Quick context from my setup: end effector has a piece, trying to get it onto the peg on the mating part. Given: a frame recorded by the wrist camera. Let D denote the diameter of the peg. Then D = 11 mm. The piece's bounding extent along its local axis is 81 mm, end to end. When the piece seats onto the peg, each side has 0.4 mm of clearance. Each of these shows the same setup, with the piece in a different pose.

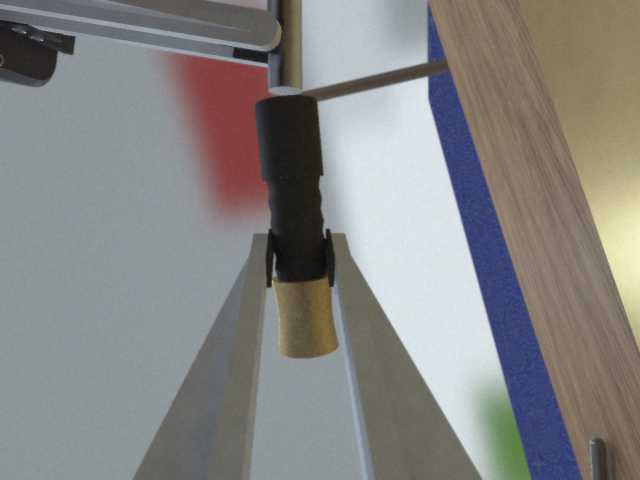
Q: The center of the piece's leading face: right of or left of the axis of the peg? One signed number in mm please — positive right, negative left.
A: +0.1

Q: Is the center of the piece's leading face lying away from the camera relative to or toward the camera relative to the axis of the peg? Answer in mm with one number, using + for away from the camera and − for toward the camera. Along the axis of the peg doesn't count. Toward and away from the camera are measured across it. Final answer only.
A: -3.2

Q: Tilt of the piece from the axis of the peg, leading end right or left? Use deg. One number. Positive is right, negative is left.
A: -5
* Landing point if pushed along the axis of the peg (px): (285, 88)

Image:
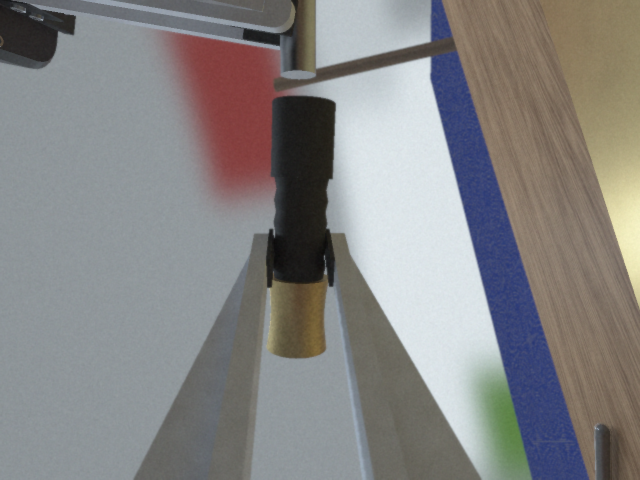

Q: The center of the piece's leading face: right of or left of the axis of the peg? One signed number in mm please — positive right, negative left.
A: +1.8

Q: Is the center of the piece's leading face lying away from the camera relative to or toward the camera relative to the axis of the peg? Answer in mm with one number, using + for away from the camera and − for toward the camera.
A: +0.1

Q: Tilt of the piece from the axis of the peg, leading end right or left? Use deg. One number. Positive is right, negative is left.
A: +2
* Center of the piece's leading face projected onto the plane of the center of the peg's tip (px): (304, 75)

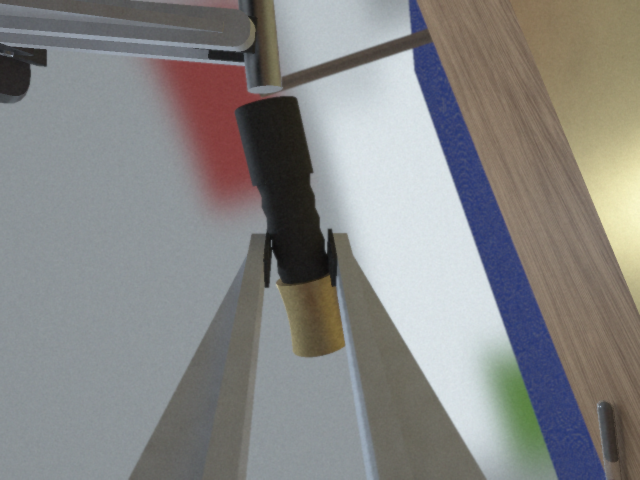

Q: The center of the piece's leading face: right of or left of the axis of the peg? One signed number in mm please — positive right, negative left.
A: -0.3

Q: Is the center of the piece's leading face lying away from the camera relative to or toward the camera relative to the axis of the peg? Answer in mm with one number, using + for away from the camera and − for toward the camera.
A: -2.9

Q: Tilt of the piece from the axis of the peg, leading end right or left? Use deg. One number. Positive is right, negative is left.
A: -8
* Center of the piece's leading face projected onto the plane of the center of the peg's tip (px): (264, 87)

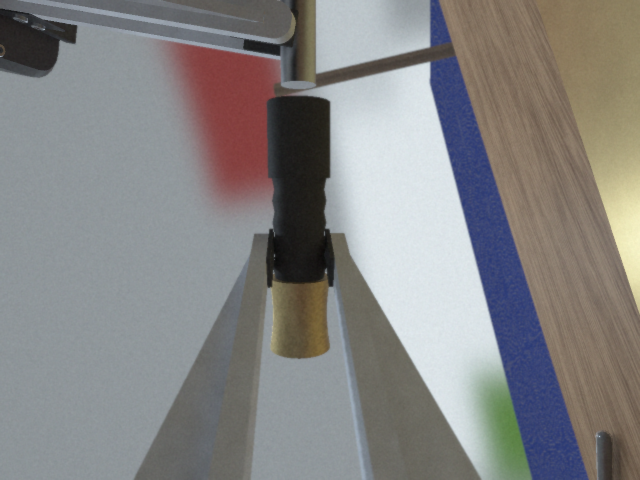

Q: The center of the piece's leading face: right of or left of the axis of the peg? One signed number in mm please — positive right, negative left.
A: 0.0

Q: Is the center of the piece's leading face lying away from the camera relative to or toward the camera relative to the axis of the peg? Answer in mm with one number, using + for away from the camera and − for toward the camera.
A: 0.0

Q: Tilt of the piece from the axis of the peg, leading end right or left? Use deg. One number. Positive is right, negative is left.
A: 0
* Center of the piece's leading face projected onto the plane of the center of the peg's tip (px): (298, 85)

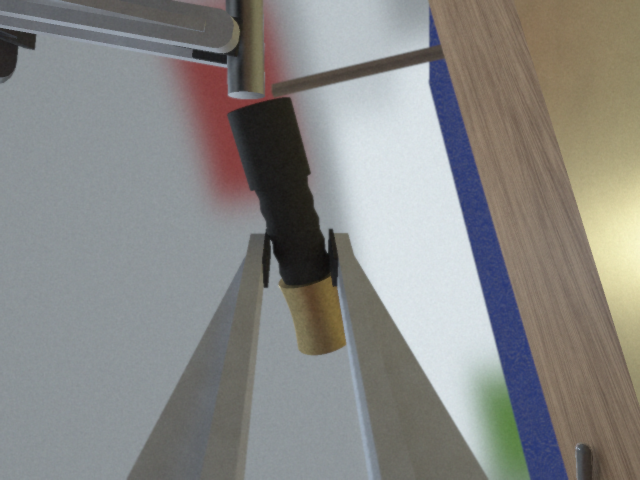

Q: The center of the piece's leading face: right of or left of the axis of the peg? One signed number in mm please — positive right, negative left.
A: +3.6

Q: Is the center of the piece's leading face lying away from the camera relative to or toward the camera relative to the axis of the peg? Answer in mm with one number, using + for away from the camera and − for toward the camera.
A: +0.1

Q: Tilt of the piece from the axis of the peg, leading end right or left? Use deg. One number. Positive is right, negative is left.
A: -16
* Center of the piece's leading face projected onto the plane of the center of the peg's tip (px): (258, 96)

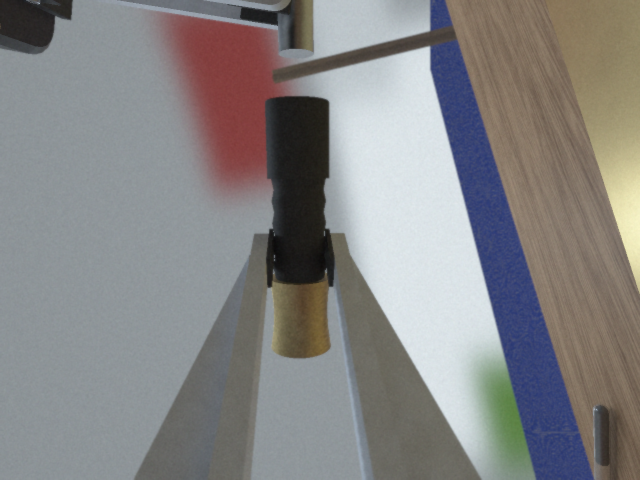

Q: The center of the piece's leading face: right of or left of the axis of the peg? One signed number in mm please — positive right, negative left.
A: 0.0

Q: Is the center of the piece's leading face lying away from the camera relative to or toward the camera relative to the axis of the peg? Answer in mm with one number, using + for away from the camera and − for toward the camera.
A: -2.4

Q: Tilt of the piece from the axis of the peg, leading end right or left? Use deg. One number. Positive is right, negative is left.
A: 0
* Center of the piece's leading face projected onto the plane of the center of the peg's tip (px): (296, 51)

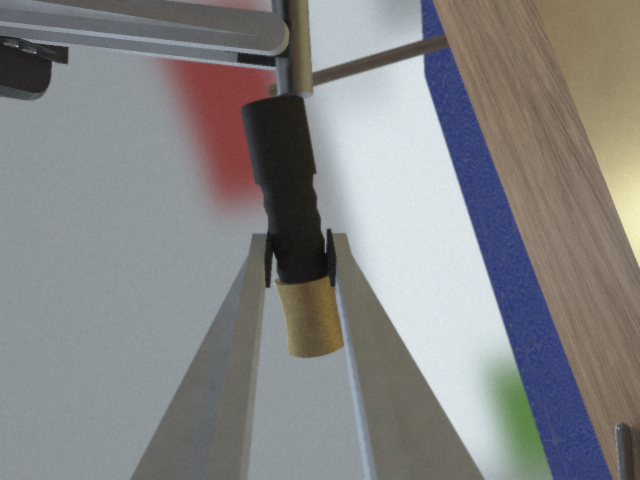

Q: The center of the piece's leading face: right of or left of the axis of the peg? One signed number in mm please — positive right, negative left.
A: -7.4

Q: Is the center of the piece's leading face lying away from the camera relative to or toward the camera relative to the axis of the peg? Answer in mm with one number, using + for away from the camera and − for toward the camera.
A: +3.0

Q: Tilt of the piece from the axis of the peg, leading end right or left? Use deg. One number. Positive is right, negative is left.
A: -7
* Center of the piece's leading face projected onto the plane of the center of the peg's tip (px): (271, 98)

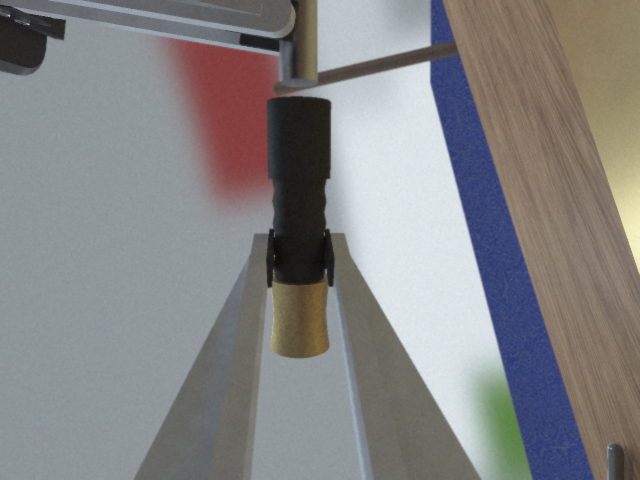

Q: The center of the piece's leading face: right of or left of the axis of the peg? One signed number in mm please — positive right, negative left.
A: 0.0

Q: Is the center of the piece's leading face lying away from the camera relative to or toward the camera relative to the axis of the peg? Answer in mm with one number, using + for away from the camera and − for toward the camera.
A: +7.9

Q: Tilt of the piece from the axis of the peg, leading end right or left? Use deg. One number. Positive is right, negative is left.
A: 0
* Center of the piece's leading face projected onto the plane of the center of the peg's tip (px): (298, 88)
